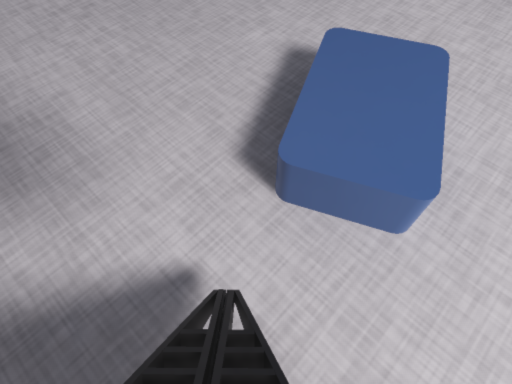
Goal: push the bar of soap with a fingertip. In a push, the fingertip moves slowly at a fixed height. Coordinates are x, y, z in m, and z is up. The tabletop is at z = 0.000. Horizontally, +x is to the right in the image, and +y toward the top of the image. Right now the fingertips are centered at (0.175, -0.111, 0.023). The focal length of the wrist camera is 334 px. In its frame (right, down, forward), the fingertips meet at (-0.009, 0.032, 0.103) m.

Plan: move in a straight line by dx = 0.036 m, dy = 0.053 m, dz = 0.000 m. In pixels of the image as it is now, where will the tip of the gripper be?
(324, 158)

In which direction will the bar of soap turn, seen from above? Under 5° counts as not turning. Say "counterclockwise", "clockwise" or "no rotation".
no rotation
